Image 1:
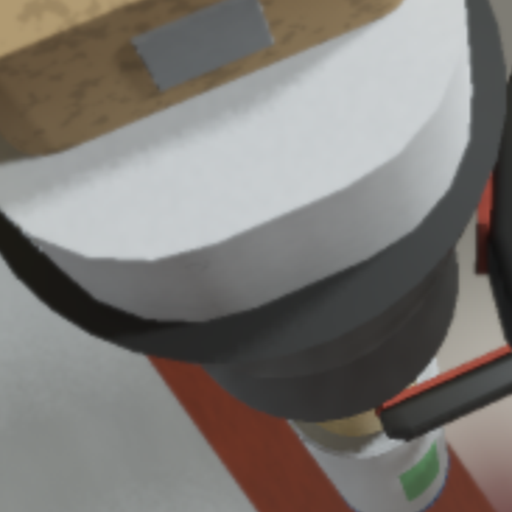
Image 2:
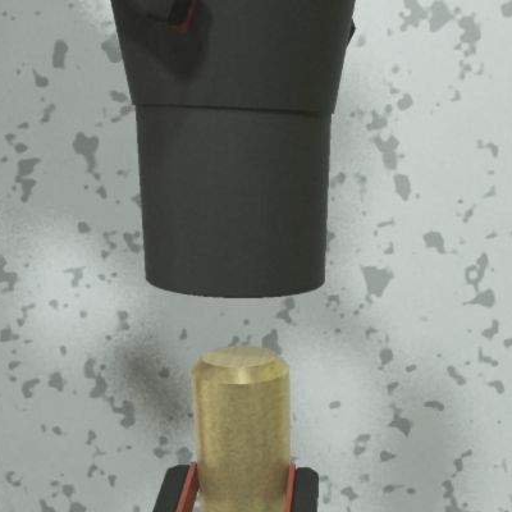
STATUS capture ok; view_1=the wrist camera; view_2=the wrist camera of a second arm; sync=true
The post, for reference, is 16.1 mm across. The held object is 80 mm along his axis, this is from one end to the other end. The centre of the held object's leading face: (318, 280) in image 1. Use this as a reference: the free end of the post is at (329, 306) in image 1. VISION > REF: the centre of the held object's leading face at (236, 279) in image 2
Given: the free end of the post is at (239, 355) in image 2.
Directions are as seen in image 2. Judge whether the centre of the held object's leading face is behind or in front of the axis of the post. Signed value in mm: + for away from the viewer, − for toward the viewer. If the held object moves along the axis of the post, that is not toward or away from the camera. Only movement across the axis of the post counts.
0.0

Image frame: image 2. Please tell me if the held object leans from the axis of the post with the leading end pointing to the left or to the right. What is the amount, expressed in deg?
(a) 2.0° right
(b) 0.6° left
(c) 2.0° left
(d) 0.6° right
c

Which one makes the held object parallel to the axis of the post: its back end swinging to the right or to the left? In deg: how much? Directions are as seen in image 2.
2.0° left

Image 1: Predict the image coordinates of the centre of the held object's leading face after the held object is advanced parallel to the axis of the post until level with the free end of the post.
(329, 306)

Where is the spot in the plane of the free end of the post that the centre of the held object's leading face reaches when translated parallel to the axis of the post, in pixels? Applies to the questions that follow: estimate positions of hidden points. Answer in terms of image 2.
(239, 355)

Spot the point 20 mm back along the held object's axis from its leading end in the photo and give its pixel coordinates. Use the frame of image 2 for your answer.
(235, 138)

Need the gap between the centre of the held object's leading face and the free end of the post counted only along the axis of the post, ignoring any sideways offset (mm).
12.1

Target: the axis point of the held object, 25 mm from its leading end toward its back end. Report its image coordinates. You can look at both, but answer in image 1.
(283, 204)

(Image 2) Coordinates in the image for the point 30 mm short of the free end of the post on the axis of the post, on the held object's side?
(230, 154)

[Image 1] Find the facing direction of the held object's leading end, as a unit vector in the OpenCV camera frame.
[0.05, 0.38, 0.92]
